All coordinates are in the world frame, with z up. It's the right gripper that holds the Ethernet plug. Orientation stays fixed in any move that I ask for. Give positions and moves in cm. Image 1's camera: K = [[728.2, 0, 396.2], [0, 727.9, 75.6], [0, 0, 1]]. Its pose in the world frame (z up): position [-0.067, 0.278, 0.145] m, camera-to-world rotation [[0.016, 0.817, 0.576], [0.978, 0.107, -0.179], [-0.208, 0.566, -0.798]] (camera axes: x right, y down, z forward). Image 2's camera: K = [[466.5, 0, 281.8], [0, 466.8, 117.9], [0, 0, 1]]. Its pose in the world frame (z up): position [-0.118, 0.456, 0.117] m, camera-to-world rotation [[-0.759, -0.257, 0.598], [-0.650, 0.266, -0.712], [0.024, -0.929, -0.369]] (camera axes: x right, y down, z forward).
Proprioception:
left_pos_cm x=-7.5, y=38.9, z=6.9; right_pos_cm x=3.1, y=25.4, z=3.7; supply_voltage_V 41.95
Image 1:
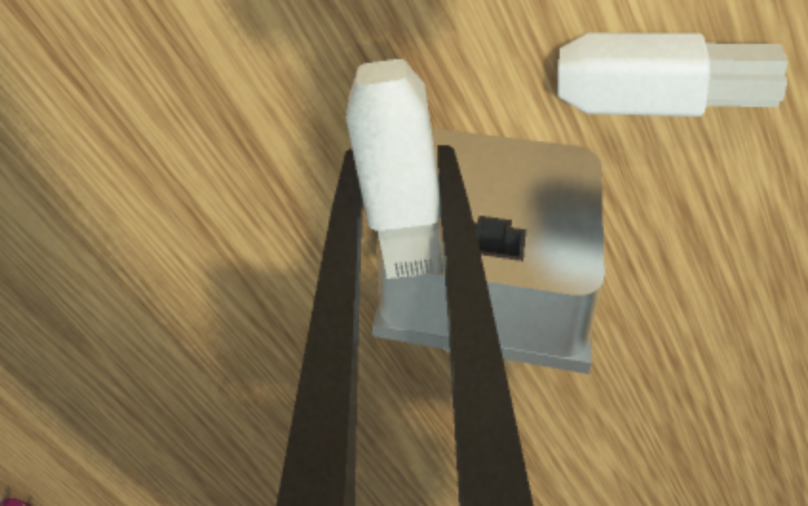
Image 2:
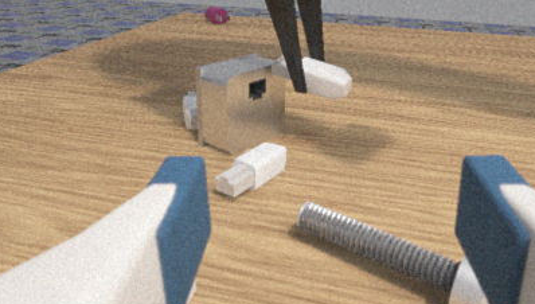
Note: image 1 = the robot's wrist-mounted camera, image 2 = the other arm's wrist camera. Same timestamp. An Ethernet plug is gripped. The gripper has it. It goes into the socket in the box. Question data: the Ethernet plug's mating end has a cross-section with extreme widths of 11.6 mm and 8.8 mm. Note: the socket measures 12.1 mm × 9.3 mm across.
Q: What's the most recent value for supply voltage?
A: 41.95 V
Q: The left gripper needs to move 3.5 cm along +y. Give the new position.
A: x=-7.5, y=42.4, z=6.9
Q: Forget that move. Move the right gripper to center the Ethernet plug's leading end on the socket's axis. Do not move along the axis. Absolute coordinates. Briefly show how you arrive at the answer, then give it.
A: Now at x=3.1, y=25.4, z=3.7
Move by x=0.0, y=1.5, z=-1.1
x: 3.1 + 0.0 = 3.1
y: 25.4 + 1.5 = 26.9
z: 3.7 - 1.1 = 2.6
So: x=3.1, y=26.9, z=2.6
